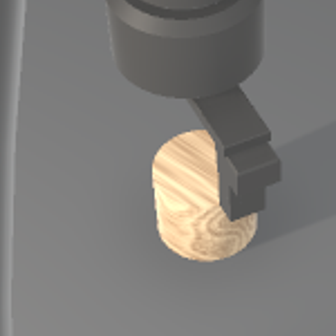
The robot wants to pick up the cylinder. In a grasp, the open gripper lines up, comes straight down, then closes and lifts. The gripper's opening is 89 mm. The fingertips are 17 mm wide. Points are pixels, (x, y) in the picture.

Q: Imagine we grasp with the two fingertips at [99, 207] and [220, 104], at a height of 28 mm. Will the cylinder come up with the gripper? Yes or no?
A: No
